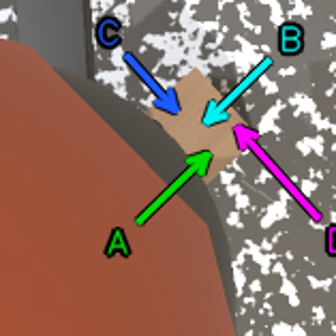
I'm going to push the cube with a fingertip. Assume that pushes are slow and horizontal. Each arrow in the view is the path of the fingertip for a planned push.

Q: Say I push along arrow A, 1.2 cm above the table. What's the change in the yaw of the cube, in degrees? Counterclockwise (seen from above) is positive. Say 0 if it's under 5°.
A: 51
